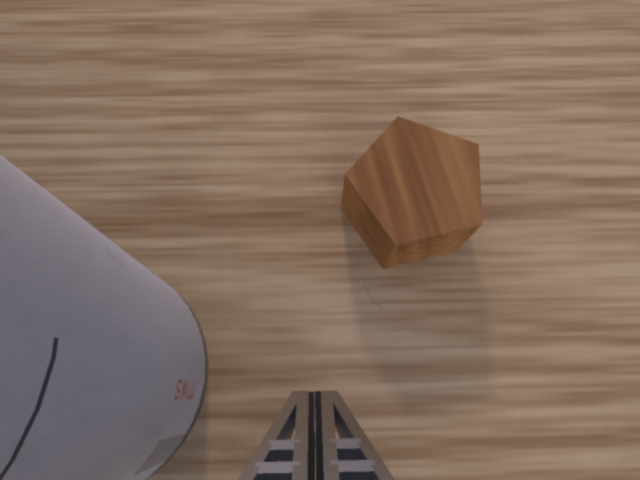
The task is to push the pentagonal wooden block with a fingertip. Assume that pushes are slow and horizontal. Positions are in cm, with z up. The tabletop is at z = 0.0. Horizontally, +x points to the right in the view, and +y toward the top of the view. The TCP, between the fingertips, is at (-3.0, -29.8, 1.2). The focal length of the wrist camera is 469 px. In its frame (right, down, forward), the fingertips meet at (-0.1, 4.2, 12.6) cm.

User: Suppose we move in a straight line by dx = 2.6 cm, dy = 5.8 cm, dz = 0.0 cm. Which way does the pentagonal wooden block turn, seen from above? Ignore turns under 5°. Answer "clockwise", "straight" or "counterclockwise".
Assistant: straight
